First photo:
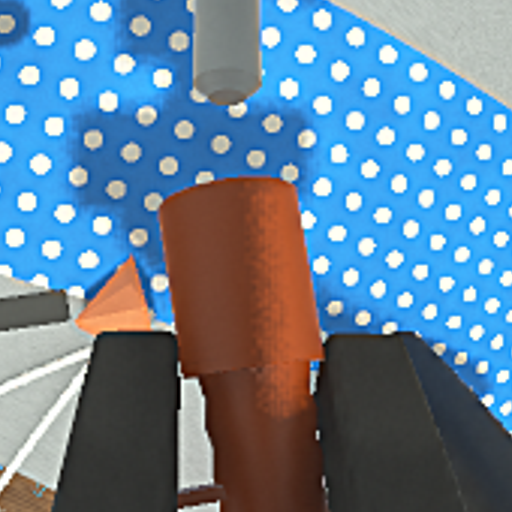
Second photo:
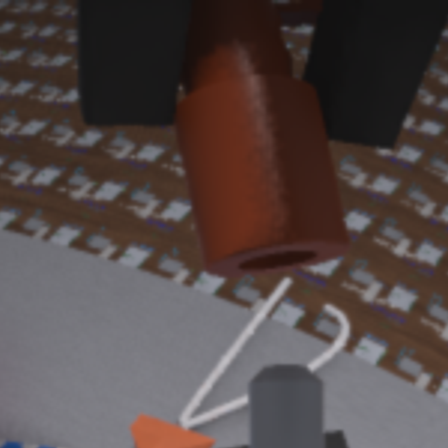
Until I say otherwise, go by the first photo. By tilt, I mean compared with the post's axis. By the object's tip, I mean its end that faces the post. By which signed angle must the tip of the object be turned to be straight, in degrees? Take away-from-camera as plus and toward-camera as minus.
+3.2°

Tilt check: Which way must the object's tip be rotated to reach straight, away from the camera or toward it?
The tip must be rotated 3.2° away from the camera.

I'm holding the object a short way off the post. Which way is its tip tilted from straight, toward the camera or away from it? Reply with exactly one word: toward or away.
toward

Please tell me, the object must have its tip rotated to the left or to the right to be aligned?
To the right.

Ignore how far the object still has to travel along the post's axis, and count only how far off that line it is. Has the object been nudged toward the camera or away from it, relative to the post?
Away from it

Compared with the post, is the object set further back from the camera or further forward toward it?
Further back
